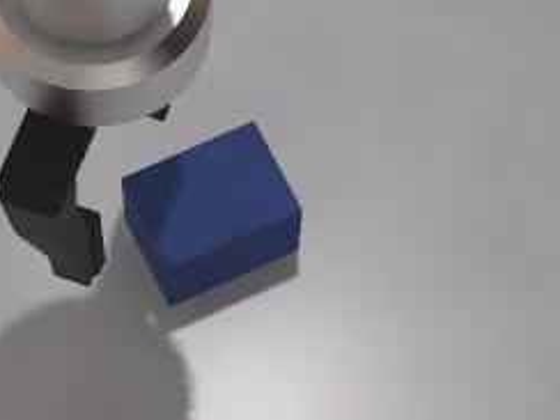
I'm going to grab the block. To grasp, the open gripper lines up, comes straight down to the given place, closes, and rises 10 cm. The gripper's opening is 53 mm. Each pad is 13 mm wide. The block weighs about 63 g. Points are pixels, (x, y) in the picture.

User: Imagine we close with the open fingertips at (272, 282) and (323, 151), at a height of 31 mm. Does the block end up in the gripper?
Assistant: No.
